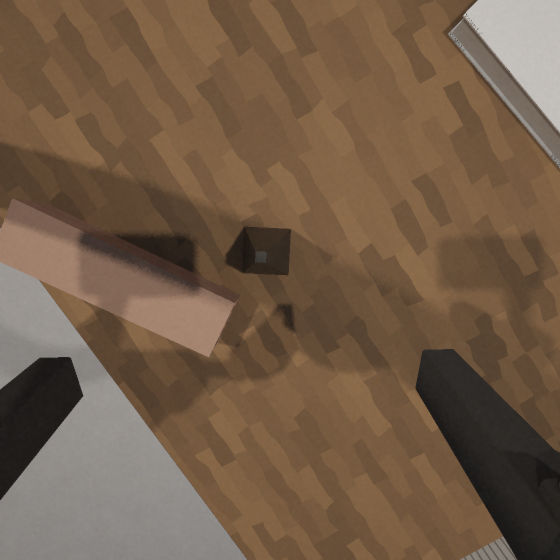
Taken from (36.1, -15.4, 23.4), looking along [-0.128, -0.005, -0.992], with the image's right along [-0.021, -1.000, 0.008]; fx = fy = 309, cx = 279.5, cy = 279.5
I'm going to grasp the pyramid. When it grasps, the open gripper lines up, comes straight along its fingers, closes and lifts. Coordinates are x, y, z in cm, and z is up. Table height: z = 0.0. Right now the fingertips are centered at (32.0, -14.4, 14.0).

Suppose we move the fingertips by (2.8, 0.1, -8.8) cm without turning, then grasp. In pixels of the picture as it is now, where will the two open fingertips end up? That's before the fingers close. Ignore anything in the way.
(167, 265) and (351, 262)

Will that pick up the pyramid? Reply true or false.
true

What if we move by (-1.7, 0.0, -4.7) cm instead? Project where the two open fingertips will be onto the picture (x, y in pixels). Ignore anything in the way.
(145, 368) and (372, 363)
